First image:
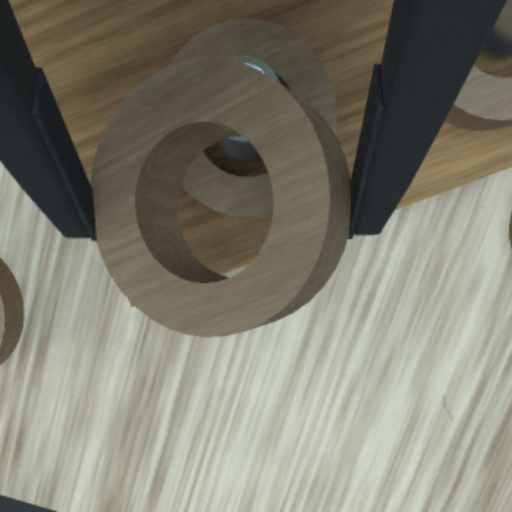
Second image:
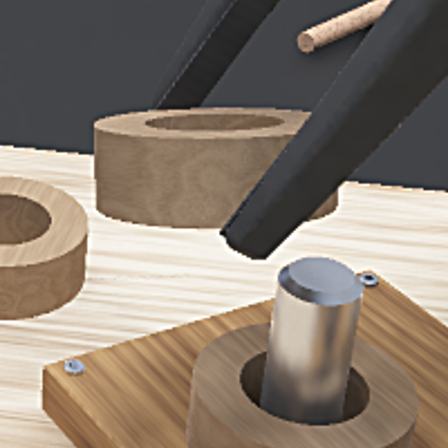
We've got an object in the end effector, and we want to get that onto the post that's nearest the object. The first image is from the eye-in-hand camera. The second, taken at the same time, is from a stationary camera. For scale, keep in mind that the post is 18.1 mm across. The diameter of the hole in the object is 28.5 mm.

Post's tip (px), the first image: (243, 97)
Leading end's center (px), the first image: (238, 209)
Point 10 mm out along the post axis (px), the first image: (241, 86)
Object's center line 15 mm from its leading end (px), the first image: (207, 205)
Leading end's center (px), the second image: (214, 206)
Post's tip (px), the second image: (321, 274)
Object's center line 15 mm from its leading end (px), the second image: (214, 135)
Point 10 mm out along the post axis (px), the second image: (328, 234)
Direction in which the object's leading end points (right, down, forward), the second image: [0.04, 0.99, 0.16]
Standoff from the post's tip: 17.7 mm
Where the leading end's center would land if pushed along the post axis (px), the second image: (206, 278)
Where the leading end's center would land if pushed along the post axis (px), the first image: (241, 213)
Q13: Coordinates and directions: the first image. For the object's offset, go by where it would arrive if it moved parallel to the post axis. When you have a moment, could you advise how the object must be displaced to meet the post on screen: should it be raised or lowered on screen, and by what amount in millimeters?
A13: Raised, 25.1 mm
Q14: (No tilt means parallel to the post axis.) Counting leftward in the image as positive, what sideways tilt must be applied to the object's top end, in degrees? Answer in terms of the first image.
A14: -21°
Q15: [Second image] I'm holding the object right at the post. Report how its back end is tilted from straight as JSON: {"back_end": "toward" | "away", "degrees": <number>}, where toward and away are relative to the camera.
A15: {"back_end": "away", "degrees": 19}
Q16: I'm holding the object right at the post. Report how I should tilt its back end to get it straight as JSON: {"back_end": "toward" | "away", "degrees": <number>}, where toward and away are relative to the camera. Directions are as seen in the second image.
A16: {"back_end": "toward", "degrees": 19}
